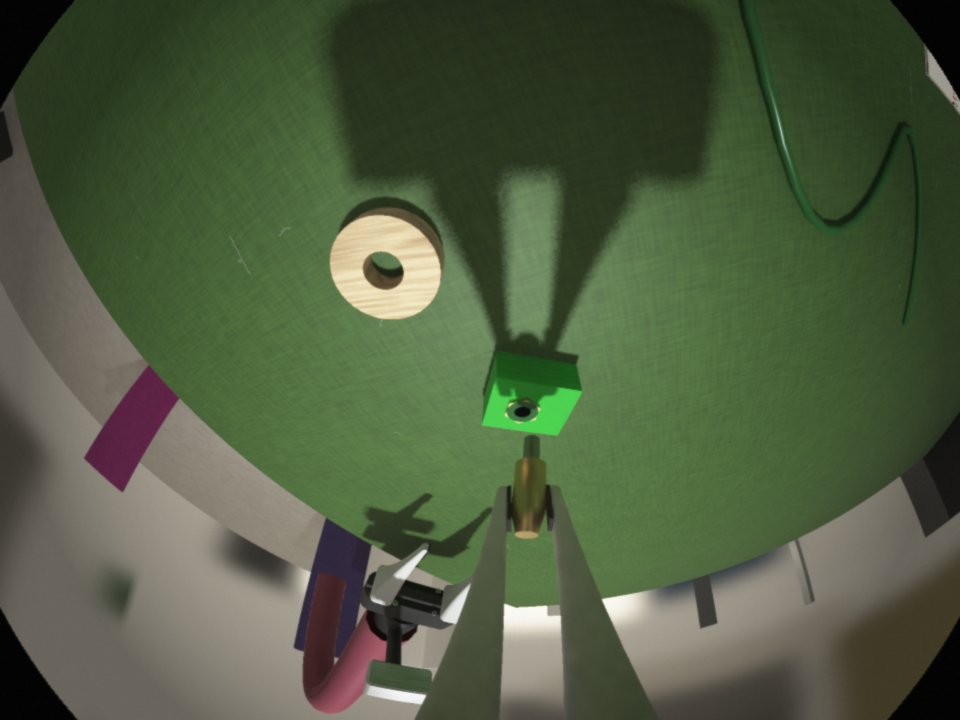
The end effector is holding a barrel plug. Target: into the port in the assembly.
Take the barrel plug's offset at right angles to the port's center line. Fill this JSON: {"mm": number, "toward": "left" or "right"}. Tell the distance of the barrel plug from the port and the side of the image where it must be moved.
{"mm": 2.9, "toward": "left"}
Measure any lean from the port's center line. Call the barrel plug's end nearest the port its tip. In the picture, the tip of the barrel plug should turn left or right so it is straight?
left
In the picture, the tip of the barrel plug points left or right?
right
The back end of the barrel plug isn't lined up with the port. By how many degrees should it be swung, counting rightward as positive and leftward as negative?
+4.4°
